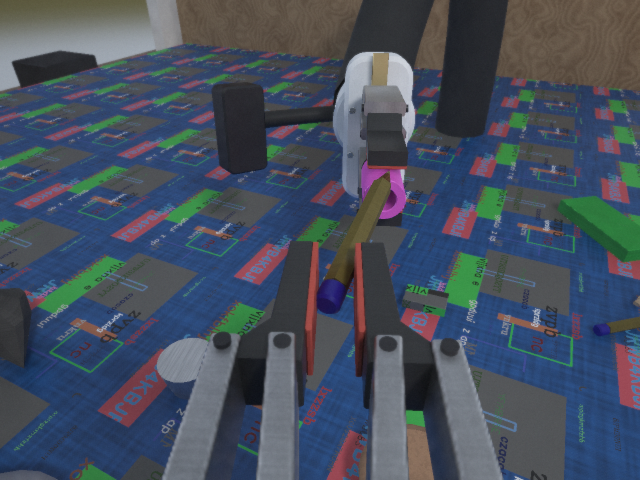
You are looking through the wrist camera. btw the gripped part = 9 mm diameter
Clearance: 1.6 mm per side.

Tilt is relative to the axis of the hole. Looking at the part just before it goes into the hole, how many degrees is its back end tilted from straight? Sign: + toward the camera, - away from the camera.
-5°
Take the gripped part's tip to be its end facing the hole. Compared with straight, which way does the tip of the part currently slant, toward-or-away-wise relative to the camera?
Toward the camera
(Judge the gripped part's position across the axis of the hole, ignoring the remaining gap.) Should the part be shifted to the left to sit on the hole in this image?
Yes
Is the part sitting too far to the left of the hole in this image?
No
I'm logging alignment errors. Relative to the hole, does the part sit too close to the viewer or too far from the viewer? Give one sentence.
It sits too close to the viewer.
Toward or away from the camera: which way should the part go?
Away from the camera
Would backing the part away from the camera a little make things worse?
No
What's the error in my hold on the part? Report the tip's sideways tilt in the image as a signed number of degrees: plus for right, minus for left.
17°
